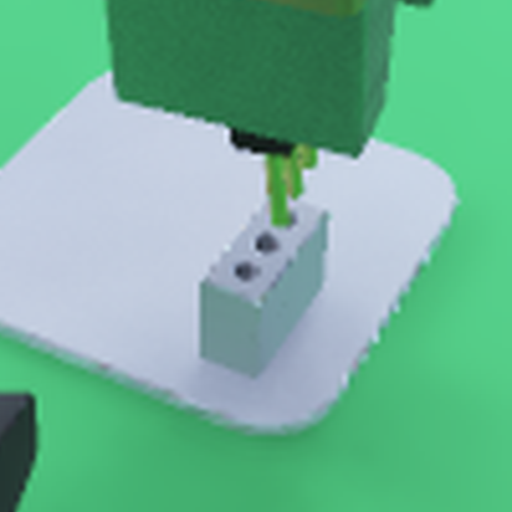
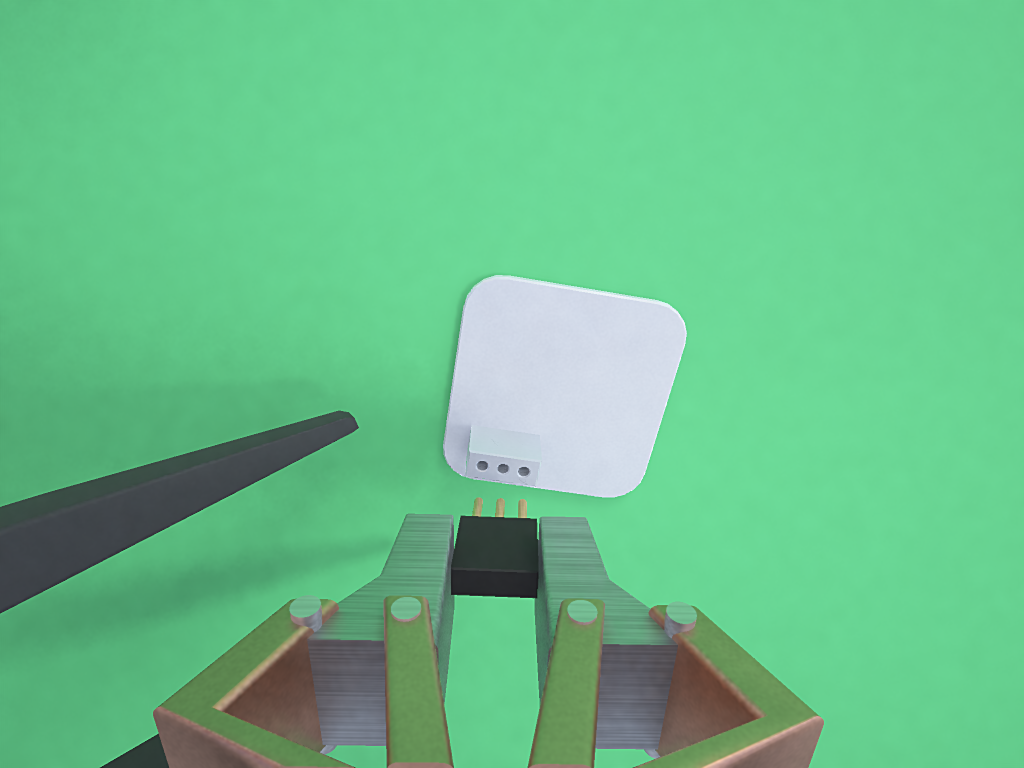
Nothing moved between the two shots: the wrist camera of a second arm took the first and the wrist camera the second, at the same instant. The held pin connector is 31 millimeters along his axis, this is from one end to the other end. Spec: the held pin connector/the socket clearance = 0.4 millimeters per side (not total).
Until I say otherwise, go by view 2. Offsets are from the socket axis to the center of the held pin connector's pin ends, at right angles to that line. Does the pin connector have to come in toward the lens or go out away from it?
in
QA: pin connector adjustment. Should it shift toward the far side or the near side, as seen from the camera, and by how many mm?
Near side, 3.1 mm
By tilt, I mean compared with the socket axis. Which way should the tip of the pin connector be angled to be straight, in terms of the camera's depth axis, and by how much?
Toward the camera, 7°
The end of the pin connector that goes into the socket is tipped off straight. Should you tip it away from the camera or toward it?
toward
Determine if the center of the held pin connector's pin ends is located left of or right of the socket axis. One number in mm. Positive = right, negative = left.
-0.5
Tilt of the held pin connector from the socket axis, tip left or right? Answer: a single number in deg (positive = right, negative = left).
+2
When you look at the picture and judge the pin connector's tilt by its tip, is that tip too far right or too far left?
The tip is too far right.
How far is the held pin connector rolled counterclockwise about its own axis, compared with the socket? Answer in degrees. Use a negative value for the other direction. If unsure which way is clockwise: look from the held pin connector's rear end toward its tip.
+8
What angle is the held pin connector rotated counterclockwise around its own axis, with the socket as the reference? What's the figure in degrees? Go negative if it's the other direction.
+8
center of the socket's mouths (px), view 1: (266, 243)
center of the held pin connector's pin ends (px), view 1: (295, 192)
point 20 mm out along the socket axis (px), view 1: (273, 103)
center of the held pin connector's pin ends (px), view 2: (500, 502)
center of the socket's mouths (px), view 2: (503, 469)
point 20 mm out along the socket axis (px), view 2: (502, 520)
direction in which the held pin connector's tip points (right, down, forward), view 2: [0.02, -0.32, 0.95]
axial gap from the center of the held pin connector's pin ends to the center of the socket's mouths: 9.0 mm
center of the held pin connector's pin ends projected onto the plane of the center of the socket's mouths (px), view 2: (500, 480)
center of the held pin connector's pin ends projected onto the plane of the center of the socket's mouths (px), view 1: (291, 252)
